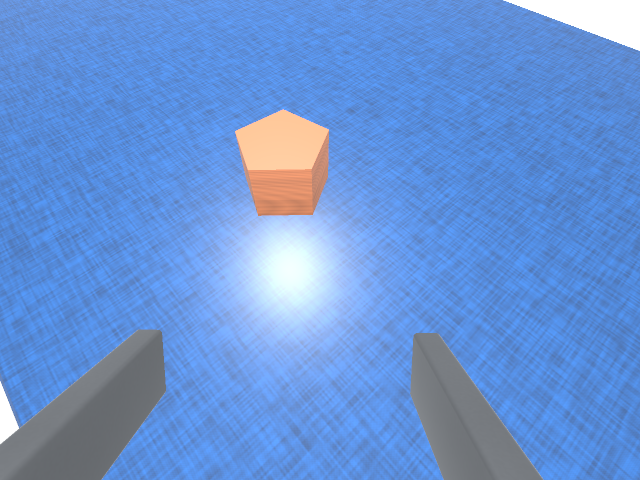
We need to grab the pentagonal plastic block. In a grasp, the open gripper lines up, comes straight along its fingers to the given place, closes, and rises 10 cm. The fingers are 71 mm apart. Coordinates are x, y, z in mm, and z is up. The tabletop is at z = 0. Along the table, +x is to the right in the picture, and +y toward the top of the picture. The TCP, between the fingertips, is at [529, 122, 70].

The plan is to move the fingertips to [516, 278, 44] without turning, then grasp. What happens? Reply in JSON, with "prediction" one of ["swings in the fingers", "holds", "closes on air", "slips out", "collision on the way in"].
{"prediction": "slips out"}

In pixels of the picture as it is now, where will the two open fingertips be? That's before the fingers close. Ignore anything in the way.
[221, 106] and [342, 107]

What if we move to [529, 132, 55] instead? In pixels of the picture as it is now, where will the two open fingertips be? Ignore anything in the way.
[186, 343] and [398, 345]
